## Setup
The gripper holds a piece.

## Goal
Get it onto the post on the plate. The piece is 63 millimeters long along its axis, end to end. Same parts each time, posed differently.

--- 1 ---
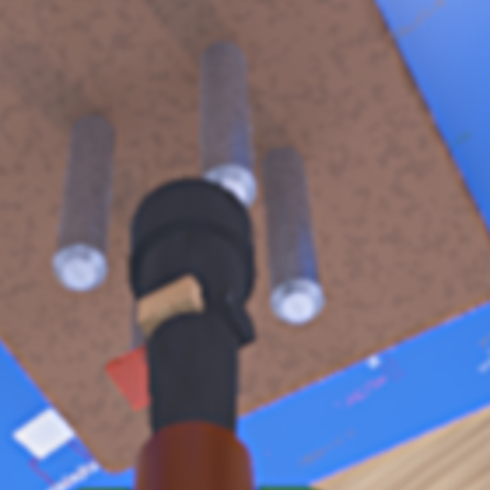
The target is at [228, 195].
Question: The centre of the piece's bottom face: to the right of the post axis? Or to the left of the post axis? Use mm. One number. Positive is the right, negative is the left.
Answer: -4.9

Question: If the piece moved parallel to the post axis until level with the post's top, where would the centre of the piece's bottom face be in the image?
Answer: [191, 185]

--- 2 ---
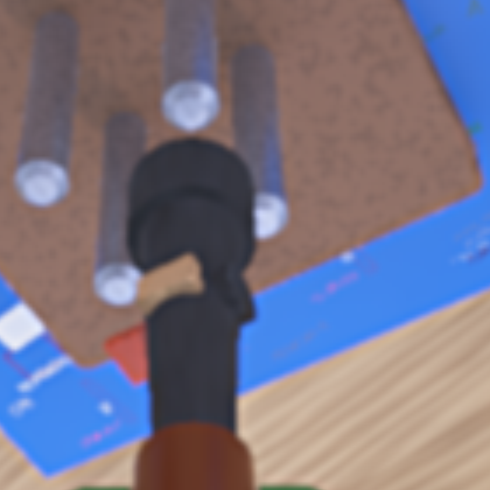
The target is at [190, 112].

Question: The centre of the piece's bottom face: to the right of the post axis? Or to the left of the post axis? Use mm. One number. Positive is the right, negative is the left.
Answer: 0.0

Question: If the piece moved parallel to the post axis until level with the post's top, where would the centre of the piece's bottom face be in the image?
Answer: [190, 112]

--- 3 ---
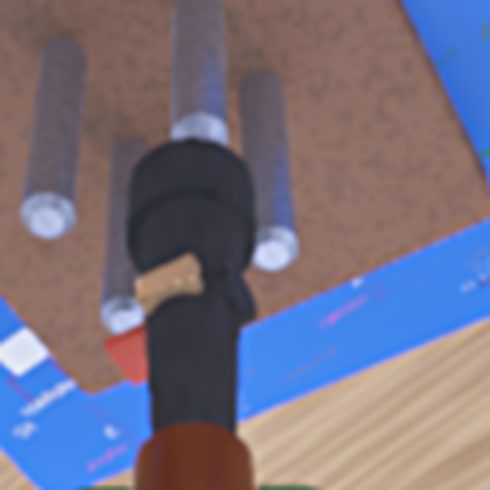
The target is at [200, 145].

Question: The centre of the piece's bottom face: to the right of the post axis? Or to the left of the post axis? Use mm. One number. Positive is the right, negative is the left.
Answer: -1.2

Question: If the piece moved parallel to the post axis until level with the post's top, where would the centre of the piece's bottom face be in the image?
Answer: [190, 139]

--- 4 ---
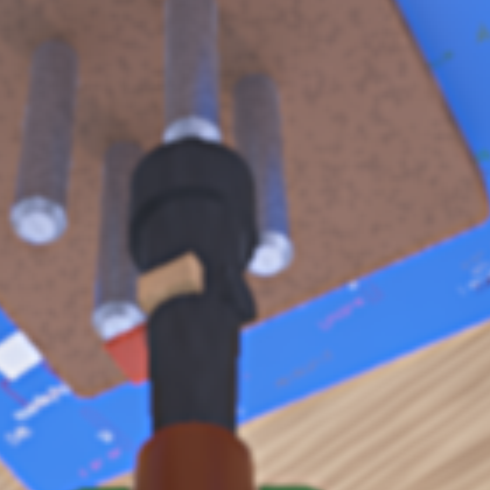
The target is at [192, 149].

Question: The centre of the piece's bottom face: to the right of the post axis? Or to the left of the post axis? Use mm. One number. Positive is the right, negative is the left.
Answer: 0.0

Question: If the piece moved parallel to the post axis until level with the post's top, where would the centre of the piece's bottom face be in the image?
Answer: [192, 149]

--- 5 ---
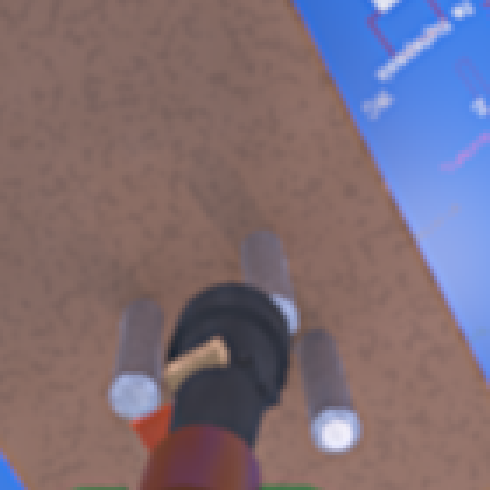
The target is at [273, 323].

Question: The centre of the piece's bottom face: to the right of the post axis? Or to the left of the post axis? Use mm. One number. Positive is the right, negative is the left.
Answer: -5.8

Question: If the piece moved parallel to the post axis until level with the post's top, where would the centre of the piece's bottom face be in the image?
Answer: [229, 296]

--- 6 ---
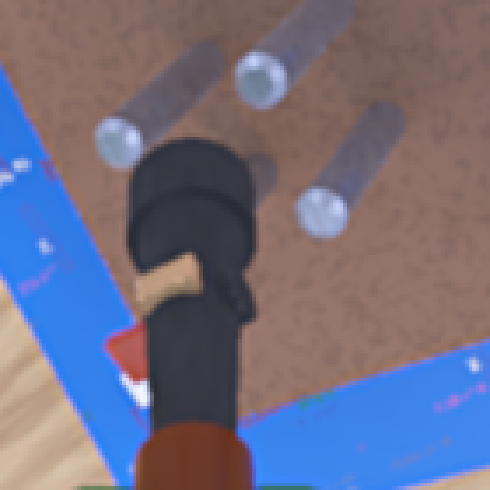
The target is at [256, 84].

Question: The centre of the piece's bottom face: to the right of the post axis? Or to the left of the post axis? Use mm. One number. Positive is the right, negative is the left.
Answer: -0.5

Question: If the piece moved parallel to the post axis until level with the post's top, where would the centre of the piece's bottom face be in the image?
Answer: [252, 124]

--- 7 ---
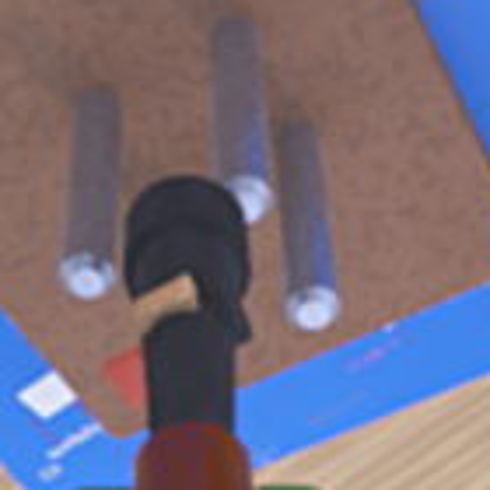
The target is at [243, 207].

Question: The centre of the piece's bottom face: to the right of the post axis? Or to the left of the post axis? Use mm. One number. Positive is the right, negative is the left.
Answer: -7.4

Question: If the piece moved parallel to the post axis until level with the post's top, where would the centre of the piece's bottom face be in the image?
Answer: [185, 212]

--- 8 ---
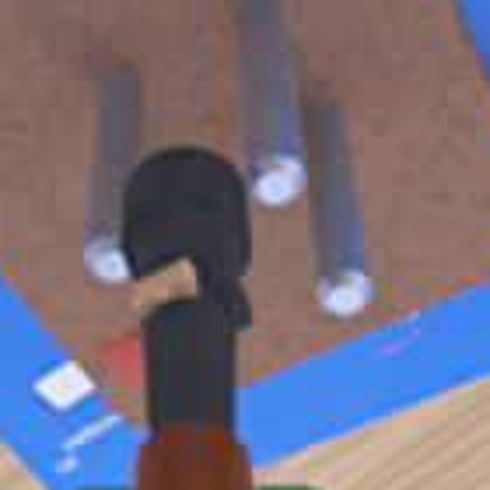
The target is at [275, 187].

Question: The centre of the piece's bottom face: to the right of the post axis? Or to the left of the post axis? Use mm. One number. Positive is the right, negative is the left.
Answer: -11.1

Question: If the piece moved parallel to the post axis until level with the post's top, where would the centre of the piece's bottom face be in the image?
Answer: [185, 198]
